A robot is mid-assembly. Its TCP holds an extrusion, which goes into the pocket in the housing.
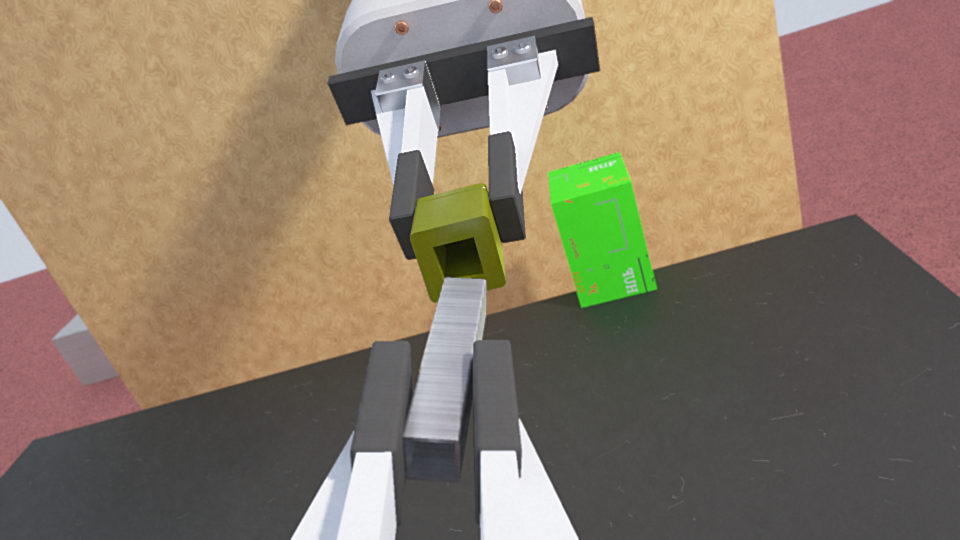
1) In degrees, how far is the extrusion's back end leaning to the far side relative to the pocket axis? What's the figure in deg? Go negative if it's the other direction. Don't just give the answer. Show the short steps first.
If it were straight, the extrusion would be seen about 28° from end-on
It's seen about 32° from end-on
Its back end leans 32 - 28 = 4° to the far side, so its leading end points to the near side
=> 4
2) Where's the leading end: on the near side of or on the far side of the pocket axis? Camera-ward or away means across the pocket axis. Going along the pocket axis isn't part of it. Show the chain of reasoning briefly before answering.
Leading end at (465, 296), pocket at (458, 260)
Gap along the axis ≈ 15.0 mm
Pushed straight in, it lands at (465, 269)
Its miss has a component of 8.3 px to the far side
Scale that way ≈ 3.52 px/mm
Offset = 8.3 / 3.52 = 2.4 mm
=> far side
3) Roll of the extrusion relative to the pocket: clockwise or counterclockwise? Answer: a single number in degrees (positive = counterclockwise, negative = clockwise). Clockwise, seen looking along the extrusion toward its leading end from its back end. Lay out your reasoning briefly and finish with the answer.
Across its leading end, its midline runs from (444, 295) to (486, 297)
Matched to the pocket, that would run from (445, 300) to (485, 293)
So it's rolled about 15° clockwise
=> -15
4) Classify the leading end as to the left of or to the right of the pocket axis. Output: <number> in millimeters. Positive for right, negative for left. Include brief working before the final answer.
Leading end at (465, 296), pocket at (458, 260)
Gap along the axis ≈ 15.0 mm
Pushed straight in, it lands at (465, 269)
Its miss has a component of 6.7 px right
Scale that way ≈ 3.9 px/mm
Offset = 6.7 / 3.9 = 1.7 mm
=> 1.7
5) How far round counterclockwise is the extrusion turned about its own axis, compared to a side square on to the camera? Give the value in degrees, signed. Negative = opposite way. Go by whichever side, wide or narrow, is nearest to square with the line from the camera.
11
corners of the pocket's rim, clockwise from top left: (432, 247), (473, 237), (484, 274), (444, 283)
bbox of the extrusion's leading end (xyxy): [443, 277, 486, 315]
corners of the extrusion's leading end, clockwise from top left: (443, 277), (486, 279), (486, 315), (444, 313)
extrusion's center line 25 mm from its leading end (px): (452, 359)
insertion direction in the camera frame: [-0.02, -0.44, 0.90]
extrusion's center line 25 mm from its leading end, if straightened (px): (464, 354)
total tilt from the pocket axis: 7°
